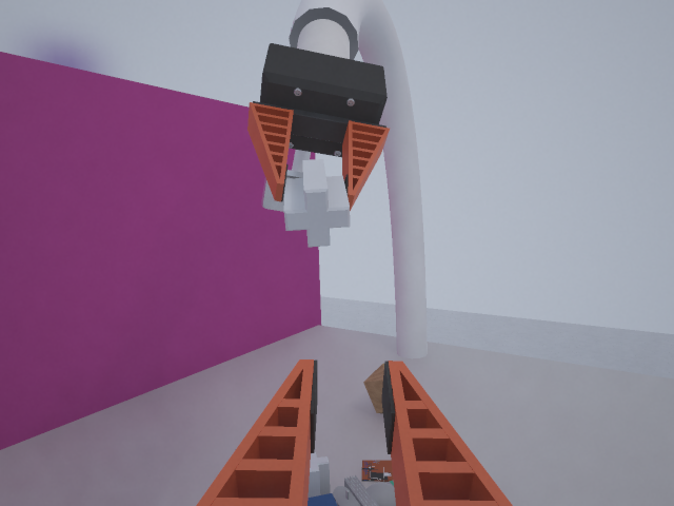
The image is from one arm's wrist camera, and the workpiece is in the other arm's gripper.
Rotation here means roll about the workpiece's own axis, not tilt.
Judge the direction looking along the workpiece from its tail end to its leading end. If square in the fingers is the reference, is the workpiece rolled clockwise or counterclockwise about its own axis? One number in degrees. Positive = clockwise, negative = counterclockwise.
+13.0

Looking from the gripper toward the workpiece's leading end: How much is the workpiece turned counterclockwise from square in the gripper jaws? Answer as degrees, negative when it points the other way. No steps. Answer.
-13.0
